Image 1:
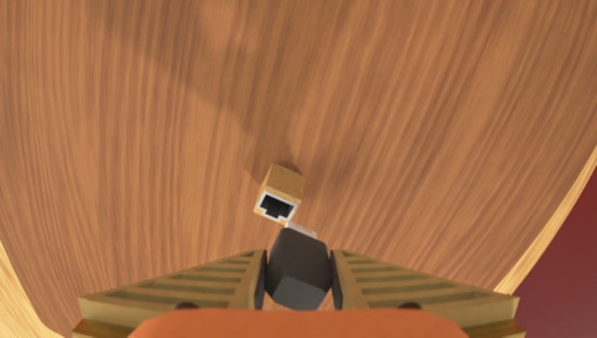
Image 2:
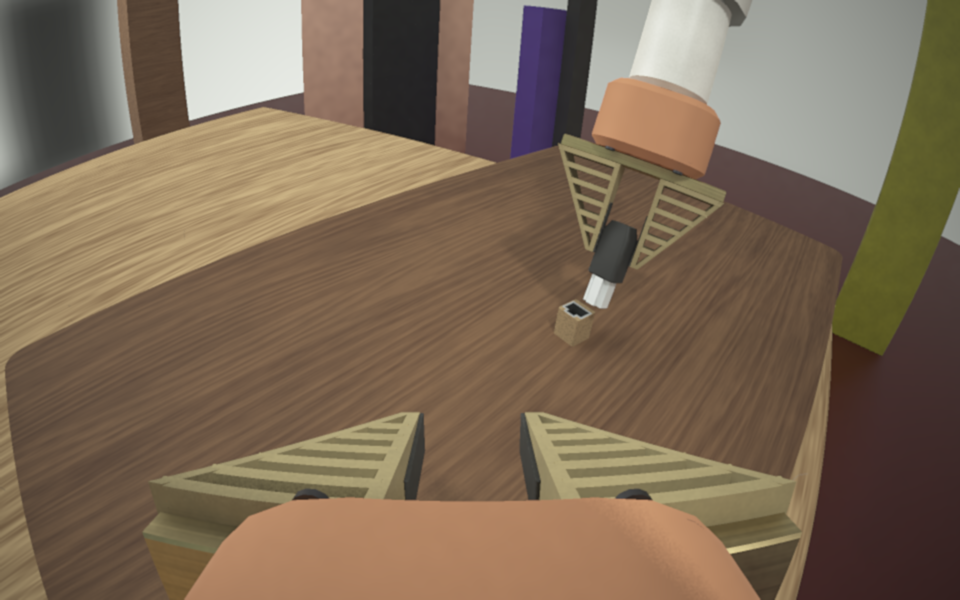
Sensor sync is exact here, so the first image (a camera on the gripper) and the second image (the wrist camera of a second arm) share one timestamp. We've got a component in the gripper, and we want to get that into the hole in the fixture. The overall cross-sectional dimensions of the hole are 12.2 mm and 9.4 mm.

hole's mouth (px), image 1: [276, 206]
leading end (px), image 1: [298, 233]
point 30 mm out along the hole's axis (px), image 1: [263, 261]
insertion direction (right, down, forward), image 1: [0.09, -0.51, 0.85]
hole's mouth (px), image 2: [577, 309]
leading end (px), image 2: [595, 303]
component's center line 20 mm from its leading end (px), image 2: [608, 268]
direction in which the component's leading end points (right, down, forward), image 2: [-0.29, 0.91, 0.29]
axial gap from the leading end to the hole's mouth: 10.2 mm
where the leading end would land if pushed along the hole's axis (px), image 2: [591, 319]
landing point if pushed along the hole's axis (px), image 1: [300, 216]
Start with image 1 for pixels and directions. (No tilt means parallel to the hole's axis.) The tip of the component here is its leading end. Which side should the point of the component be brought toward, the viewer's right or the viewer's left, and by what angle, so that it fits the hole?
The viewer's right, 2°
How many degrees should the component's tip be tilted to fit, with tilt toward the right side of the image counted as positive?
2°
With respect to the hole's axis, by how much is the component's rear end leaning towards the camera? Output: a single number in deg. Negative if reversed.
21
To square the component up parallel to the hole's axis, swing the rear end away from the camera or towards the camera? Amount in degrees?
21° away
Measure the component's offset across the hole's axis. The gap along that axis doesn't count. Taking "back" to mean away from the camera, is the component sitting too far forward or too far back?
too far back
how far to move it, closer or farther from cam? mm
closer, 2.8 mm
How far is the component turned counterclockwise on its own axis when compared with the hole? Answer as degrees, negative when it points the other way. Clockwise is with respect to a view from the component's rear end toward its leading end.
1
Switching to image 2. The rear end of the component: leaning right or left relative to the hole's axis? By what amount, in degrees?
8° right
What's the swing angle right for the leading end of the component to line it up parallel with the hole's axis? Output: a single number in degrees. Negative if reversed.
8
